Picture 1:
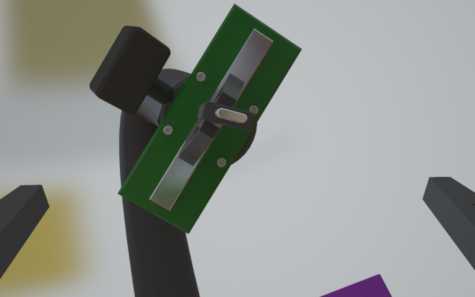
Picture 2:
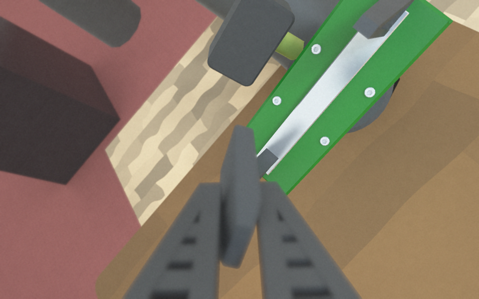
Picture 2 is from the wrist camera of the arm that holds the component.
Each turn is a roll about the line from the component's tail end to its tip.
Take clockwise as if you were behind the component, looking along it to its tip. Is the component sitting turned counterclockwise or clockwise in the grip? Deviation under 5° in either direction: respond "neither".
Clockwise

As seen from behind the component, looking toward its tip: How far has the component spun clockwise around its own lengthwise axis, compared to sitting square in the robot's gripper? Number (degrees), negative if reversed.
+17

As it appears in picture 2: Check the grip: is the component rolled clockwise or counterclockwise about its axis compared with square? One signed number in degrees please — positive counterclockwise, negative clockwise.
-17
